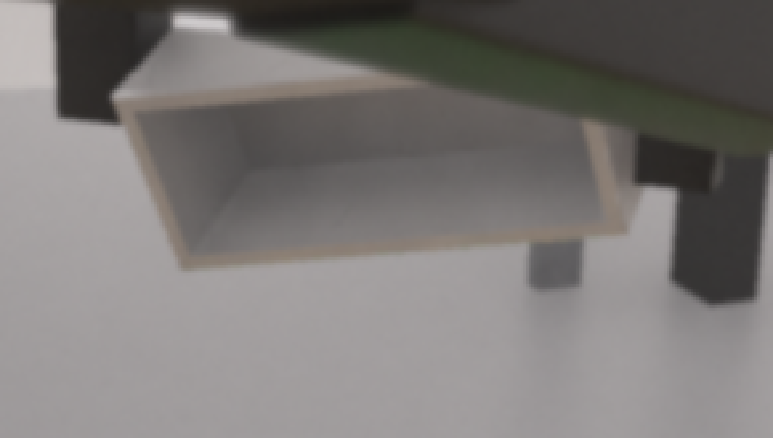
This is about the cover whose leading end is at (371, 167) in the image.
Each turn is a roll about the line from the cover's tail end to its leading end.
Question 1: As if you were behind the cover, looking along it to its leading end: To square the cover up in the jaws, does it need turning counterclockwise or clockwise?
Counterclockwise
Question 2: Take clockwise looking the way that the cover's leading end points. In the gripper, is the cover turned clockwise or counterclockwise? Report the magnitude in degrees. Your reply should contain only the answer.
13 degrees clockwise
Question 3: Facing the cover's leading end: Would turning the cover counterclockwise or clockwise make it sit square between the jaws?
Clockwise
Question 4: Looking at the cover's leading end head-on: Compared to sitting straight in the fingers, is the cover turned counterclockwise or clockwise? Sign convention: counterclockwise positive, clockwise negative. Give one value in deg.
13
